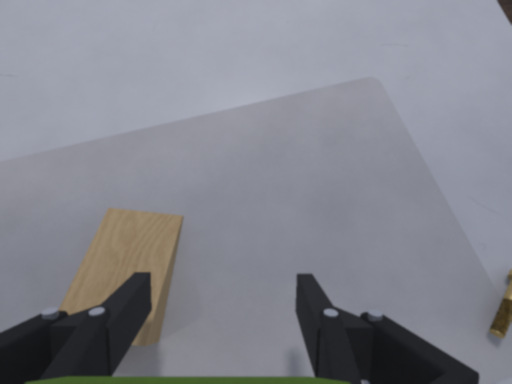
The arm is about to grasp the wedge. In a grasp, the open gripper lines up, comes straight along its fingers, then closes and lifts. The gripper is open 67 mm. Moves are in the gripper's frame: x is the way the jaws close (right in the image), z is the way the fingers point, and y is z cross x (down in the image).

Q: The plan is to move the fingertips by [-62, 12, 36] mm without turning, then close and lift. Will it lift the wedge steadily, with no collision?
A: Yes
